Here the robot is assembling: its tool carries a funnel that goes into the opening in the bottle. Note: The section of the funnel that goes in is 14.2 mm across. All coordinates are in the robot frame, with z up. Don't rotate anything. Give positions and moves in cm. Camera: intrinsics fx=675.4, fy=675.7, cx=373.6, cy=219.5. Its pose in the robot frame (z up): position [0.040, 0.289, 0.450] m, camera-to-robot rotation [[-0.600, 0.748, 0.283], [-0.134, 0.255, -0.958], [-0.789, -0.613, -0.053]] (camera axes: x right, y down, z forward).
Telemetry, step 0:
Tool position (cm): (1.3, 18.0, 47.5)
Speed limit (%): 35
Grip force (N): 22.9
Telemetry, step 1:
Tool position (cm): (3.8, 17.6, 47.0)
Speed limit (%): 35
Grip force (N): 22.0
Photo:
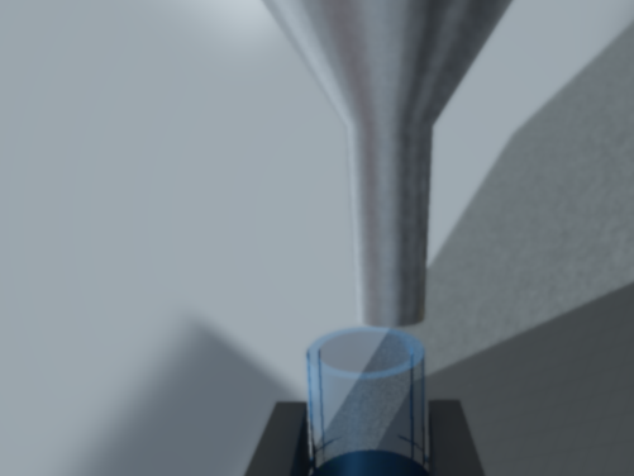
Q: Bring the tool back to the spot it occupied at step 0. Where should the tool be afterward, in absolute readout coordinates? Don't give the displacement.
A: (1.3, 18.0, 47.5)

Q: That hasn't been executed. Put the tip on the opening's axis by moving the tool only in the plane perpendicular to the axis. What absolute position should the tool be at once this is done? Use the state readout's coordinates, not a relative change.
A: (4.2, 16.5, 47.5)
